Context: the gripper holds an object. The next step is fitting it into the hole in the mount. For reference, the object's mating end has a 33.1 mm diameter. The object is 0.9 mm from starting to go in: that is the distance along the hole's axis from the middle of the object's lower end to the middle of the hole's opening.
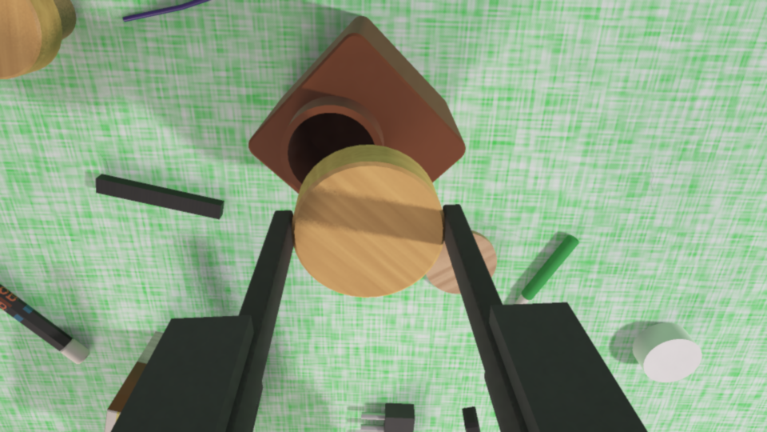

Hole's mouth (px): (332, 156)
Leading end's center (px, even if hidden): (365, 178)
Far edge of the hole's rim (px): (325, 196)
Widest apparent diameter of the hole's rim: 90 px
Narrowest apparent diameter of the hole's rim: 83 px
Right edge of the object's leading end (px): (398, 183)
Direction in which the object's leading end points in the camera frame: [-0.06, -0.44, 0.89]
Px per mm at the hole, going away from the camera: 2.5
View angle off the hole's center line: 21 degrees
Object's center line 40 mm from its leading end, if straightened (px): (361, 227)
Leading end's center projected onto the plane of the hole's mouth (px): (365, 177)
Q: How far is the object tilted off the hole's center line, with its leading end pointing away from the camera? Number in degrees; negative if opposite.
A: +1
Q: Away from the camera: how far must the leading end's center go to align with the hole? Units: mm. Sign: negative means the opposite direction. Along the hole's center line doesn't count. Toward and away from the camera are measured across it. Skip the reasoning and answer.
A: -5.9
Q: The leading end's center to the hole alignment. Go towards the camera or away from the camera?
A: Towards
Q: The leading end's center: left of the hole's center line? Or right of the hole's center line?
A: Right
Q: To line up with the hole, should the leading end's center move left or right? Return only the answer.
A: Left
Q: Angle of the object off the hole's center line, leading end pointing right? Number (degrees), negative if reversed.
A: -3
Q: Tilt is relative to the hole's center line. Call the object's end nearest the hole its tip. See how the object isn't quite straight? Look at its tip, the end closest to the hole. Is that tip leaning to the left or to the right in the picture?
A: Left
